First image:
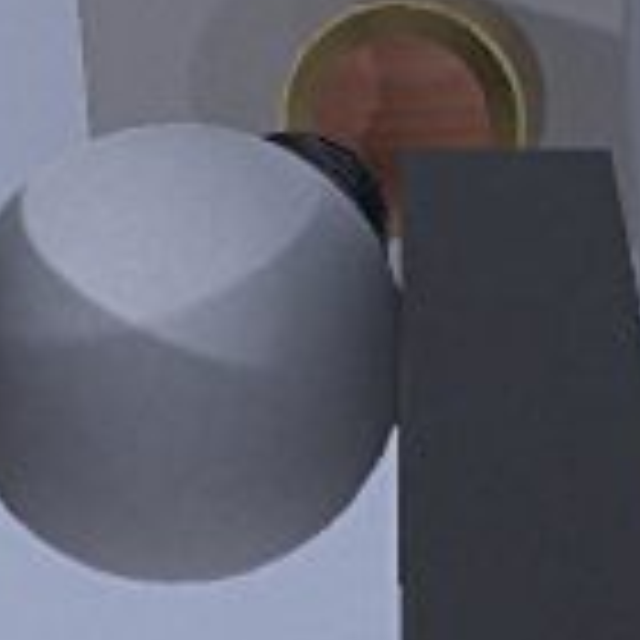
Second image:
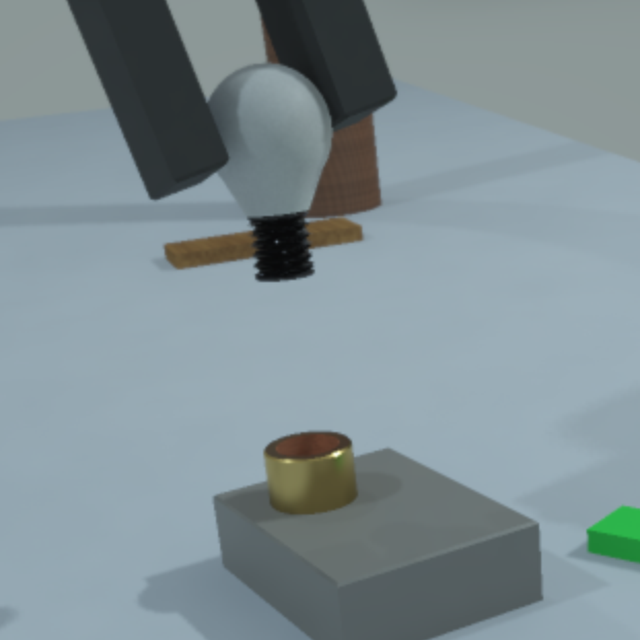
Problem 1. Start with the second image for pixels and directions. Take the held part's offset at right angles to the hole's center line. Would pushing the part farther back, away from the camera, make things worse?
Yes

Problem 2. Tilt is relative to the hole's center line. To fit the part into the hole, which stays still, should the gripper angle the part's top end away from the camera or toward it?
Angle the top end 5 degrees toward the camera.

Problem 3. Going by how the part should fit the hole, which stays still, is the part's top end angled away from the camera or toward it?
The top end is angled 5 degrees away from the camera.
